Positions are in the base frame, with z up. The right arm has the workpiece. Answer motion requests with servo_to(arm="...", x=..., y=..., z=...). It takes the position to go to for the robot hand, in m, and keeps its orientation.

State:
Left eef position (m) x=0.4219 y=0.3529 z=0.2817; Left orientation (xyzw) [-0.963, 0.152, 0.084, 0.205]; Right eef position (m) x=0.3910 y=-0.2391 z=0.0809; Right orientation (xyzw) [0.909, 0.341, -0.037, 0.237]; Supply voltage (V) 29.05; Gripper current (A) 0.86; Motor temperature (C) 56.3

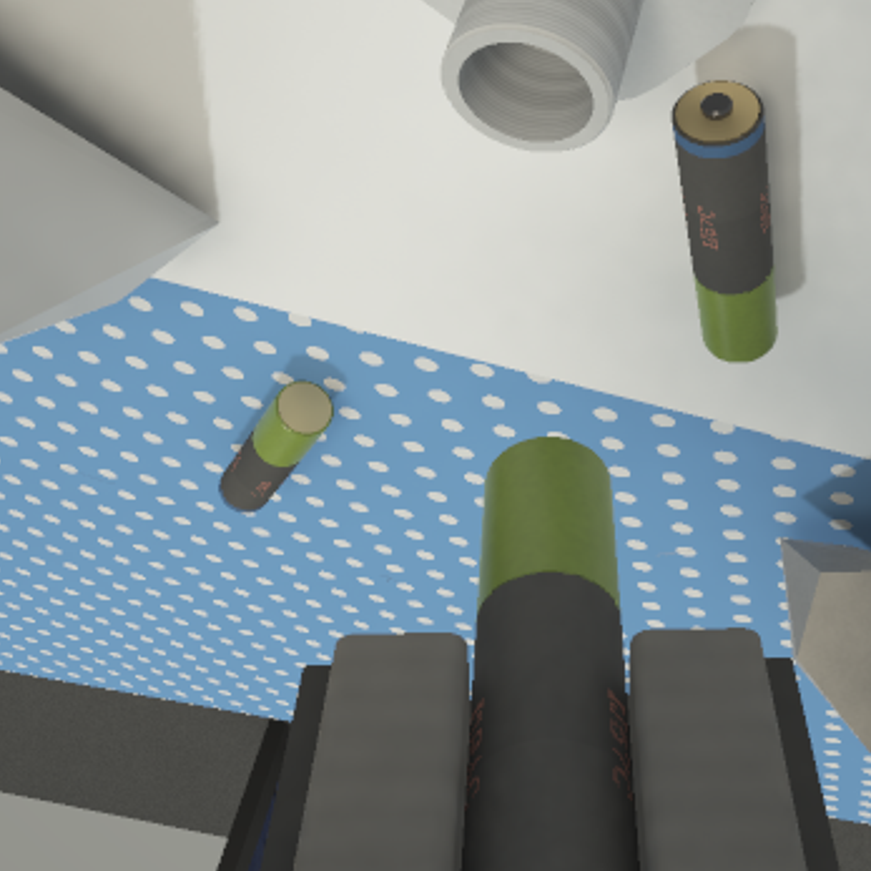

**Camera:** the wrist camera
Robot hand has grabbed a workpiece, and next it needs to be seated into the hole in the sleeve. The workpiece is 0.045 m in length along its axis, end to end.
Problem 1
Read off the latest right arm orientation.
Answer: [0.909, 0.341, -0.037, 0.237]
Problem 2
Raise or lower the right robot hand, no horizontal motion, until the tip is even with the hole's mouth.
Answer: servo_to(arm="right", x=0.3910, y=-0.2391, z=0.0456)
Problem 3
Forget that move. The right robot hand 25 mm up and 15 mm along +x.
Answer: servo_to(arm="right", x=0.4060, y=-0.2391, z=0.1059)
